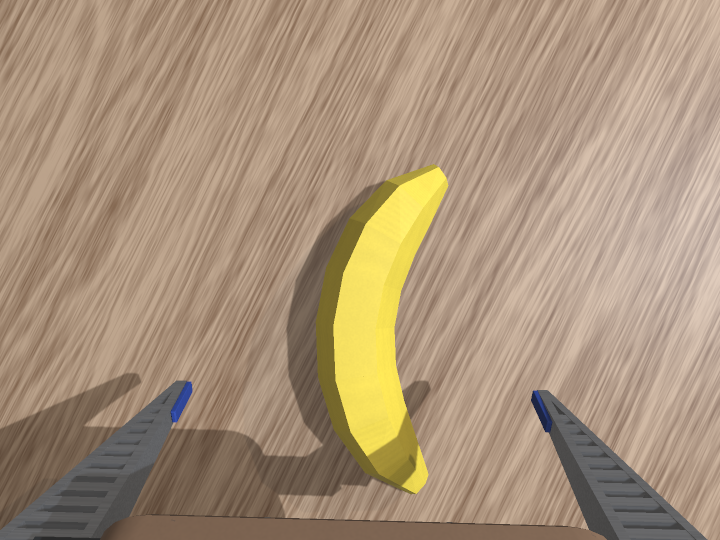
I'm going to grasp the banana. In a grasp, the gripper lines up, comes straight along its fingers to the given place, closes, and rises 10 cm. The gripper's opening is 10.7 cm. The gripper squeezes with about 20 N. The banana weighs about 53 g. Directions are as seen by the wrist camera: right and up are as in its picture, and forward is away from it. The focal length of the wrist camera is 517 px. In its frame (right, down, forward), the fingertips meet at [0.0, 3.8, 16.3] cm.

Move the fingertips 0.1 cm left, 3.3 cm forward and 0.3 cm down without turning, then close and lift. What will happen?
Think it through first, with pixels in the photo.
Open fingertips: [217, 374] and [498, 382]
Their height above the table: 0.8 cm
Way in: clear.
The fingers overlap it by 1.9 cm from their tips.
Width at the pads: 3.0 cm
Once gripped, the pads press on it about 15° from head-on.
Weight: about 53 g
Center of mass: [373, 325]
The pads can hold that.
Answer: It's held firmly, and lifts cleanly.

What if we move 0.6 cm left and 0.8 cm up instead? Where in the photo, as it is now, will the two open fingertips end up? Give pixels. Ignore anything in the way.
[172, 359] and [511, 368]

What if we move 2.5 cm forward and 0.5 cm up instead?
[214, 357] and [508, 365]
